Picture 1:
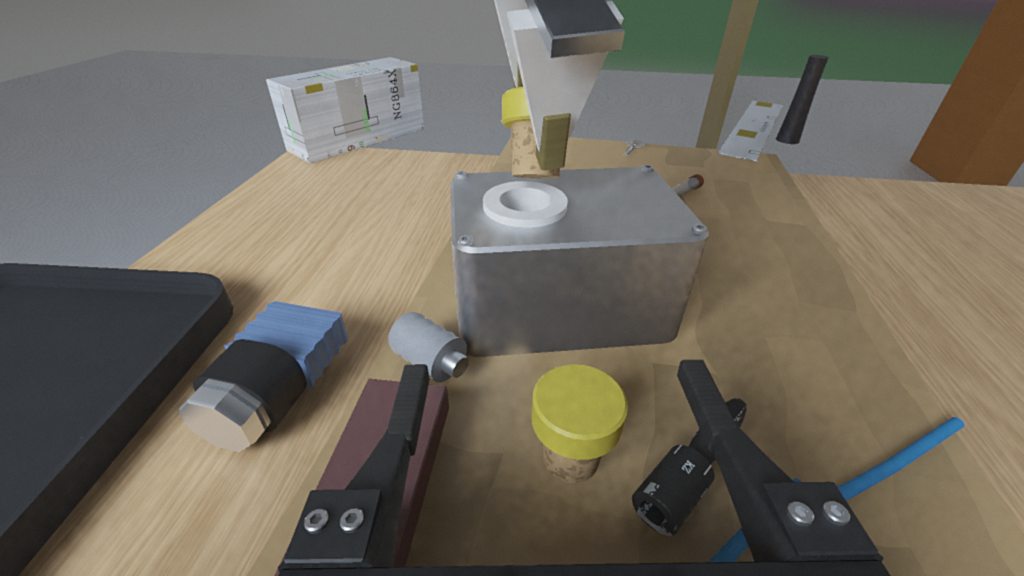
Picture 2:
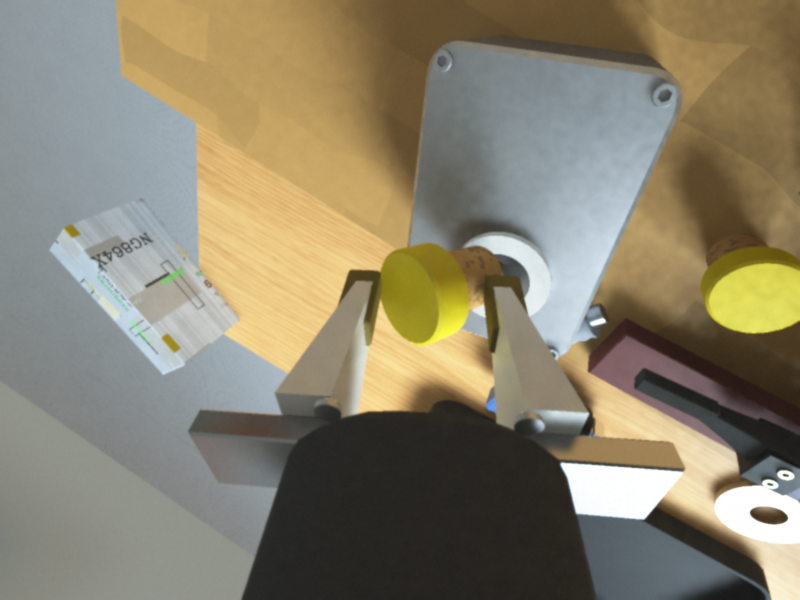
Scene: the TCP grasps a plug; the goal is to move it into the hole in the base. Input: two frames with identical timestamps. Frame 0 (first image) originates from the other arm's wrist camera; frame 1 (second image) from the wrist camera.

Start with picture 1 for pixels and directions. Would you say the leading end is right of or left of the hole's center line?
Right

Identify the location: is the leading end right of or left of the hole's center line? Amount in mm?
Right, 4.0 mm

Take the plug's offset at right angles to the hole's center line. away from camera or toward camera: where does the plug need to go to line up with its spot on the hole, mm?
toward camera, 7.2 mm

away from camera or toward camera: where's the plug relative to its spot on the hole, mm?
away from camera, 7.2 mm

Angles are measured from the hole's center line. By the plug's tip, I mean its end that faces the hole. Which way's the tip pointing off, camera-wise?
Toward the camera.

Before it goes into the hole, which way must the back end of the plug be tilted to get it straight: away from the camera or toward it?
The back end must be tilted 29° toward the camera.
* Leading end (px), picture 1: [535, 176]
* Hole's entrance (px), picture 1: [525, 199]
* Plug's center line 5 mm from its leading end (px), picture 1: [535, 164]
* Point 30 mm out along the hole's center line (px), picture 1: [527, 129]
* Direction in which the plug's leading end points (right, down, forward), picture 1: [-0.03, 0.99, 0.15]
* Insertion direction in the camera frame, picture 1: [-0.01, 0.79, 0.61]
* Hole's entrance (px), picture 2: [498, 281]
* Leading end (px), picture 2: [479, 274]
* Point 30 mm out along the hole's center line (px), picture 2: [478, 328]
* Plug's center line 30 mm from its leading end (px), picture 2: [414, 296]
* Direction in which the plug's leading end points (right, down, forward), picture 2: [0.78, -0.25, 0.58]
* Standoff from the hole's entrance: 7.4 mm
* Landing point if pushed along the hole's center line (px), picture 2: [484, 264]
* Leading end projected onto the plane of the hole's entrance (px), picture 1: [534, 192]

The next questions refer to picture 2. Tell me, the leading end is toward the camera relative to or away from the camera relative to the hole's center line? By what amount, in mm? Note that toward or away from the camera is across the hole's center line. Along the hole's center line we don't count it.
Toward, 4.1 mm

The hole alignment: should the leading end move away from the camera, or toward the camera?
Away
